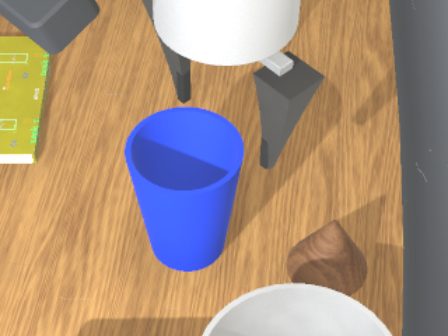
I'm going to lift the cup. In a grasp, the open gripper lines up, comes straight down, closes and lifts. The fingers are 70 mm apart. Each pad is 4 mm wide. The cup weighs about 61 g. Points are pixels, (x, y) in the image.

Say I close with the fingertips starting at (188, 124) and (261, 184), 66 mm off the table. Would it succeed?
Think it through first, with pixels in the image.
Way in: clear.
The fingers overlap it by 28 mm from their tips.
They meet a corner or a slope.
That's too steep for friction to hold.
Answer: No.
